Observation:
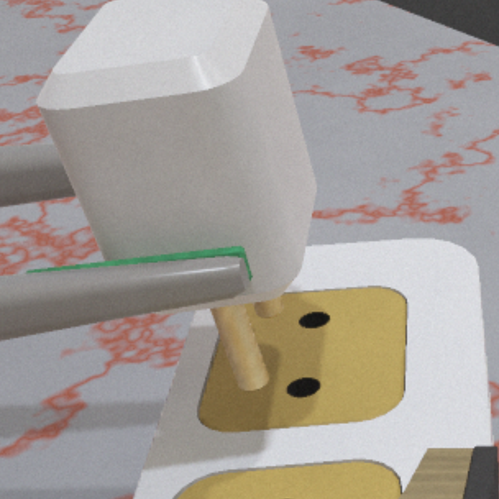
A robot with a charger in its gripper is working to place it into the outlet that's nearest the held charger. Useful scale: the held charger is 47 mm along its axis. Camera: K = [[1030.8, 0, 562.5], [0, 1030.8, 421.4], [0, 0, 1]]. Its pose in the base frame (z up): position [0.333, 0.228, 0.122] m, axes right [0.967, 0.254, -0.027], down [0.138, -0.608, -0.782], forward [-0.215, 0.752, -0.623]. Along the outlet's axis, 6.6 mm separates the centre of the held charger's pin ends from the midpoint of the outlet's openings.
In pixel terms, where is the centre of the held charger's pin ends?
(263,346)

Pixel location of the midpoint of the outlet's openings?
(309,352)

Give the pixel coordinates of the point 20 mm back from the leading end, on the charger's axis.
(222,227)

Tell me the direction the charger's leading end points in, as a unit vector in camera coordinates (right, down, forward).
[0.10, 0.77, 0.63]

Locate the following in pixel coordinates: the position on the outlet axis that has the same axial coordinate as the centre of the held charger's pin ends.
(301,317)

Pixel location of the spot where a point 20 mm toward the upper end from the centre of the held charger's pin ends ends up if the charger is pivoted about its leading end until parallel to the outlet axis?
(232,226)

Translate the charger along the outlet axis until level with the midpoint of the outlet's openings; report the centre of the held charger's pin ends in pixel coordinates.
(272,381)

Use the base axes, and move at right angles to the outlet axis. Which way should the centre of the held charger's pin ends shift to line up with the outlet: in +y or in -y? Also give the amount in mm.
9 mm +y

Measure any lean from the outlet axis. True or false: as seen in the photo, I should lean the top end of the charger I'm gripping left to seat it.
False

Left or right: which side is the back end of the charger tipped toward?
Left

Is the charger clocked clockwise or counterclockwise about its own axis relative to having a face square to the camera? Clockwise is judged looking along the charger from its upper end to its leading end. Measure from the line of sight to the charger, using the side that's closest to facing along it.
clockwise

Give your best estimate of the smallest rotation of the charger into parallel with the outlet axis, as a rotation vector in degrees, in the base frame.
[-2, 4, 0]

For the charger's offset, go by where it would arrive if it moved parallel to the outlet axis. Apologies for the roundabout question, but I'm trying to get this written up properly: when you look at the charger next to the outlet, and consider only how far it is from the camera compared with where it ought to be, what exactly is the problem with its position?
It's too close to the camera

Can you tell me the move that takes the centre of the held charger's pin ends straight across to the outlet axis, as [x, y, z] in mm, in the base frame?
[2.1, 8.6, 0.0]
